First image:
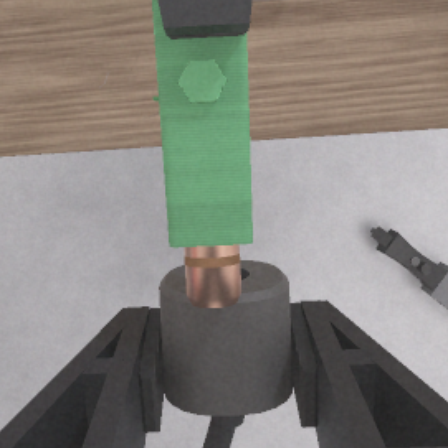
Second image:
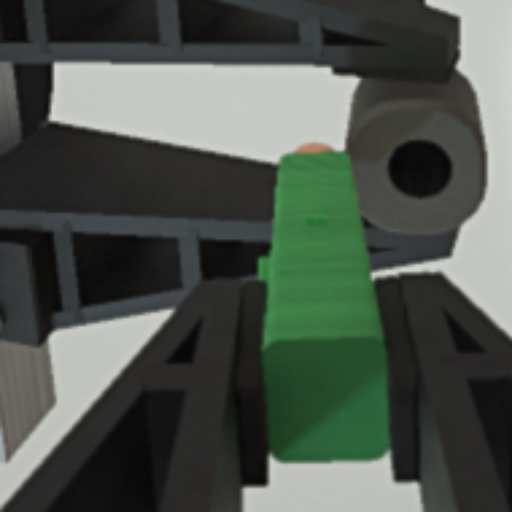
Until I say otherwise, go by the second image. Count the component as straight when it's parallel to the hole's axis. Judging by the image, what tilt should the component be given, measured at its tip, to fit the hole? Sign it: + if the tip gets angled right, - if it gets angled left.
7°
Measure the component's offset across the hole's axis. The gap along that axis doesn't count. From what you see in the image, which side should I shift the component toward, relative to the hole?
The right
